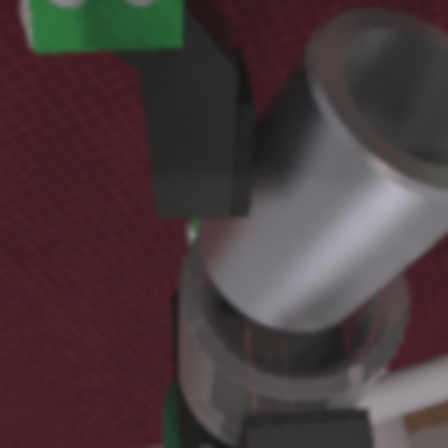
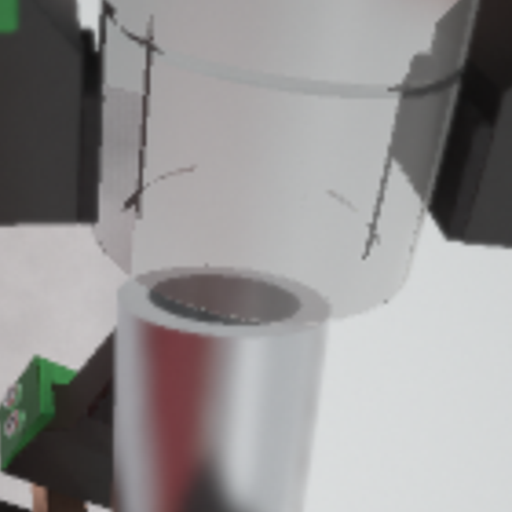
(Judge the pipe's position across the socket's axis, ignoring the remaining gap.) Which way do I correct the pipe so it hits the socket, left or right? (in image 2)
right
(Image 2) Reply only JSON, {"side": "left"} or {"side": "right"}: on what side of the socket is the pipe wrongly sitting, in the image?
{"side": "left"}
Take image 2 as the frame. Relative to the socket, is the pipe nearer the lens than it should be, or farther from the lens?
Farther
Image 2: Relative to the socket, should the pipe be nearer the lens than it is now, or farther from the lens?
Nearer
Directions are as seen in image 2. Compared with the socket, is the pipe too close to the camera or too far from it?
Too far
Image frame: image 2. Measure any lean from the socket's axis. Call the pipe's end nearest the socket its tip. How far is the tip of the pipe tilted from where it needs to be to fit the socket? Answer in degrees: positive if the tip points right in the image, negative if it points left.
-4.4°
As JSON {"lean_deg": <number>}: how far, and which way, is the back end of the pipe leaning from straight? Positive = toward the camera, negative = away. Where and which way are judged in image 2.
{"lean_deg": 15.1}
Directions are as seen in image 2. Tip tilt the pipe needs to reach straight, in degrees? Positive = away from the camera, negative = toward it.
-15.1°
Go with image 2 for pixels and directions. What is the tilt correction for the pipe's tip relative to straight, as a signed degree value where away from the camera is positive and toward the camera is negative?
-15.1°
